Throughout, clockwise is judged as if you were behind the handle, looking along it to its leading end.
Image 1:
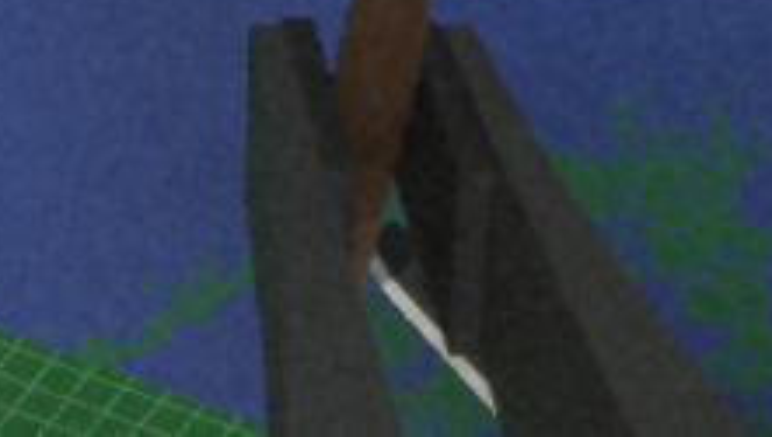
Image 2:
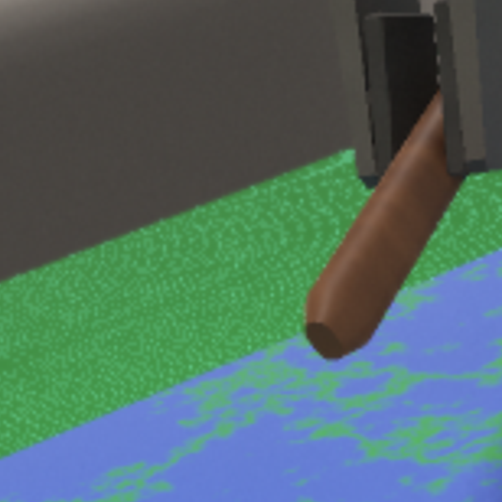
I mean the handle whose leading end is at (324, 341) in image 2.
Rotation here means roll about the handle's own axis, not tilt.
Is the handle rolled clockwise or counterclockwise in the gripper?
Clockwise
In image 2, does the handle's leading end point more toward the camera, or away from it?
Toward
